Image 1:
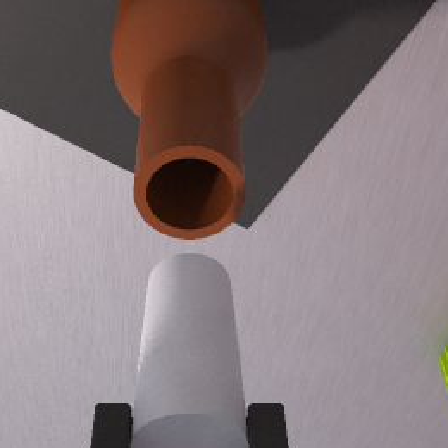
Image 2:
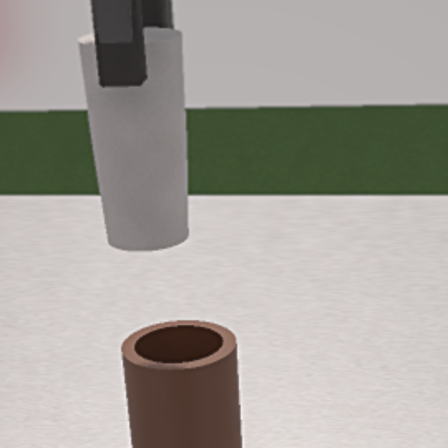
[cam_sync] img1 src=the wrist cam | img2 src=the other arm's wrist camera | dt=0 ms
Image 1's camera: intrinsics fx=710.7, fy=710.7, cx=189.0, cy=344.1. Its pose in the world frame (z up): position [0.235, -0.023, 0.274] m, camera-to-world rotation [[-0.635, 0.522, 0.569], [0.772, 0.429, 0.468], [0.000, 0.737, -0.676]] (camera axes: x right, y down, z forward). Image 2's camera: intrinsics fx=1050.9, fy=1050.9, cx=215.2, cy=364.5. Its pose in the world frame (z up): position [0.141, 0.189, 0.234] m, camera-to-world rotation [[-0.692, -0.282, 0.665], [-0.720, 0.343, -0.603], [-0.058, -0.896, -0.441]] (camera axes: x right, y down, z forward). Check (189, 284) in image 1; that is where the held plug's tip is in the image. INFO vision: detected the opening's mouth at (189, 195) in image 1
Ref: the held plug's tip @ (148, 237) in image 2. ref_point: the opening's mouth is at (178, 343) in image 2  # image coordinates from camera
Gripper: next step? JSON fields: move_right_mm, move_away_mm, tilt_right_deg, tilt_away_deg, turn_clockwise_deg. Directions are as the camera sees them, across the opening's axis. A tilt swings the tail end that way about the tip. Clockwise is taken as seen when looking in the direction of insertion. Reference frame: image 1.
{"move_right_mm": 0.0, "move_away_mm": -5.0, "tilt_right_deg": 0, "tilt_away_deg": 0, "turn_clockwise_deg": 0}
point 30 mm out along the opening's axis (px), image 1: (189, 278)
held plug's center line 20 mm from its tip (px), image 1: (189, 350)
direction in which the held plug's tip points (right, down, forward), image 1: [0.00, -0.74, 0.68]
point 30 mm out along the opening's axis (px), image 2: (169, 222)
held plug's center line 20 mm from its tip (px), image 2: (140, 150)
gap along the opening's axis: 27 mm
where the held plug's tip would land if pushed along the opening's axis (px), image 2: (157, 343)
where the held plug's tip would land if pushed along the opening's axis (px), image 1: (189, 212)
